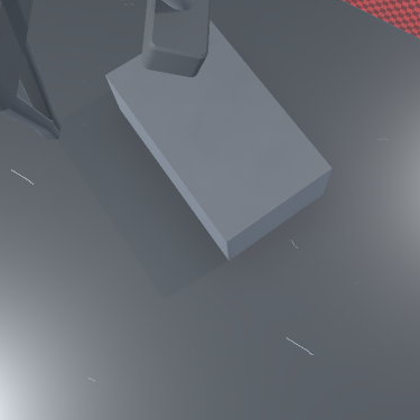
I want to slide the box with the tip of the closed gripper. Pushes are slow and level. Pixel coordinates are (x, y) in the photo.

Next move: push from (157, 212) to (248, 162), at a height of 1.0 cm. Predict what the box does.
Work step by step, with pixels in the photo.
In the photo, it goes mostly right.
The center of mass is at (217, 136). Projected to the push's height, it's at (218, 146).
The push's line passes below the center of mass.
Pushing right, below the center of mass, turns it counterclockwise.
Answer: It slides, and turns counterclockwise by about 30° (seen from above).
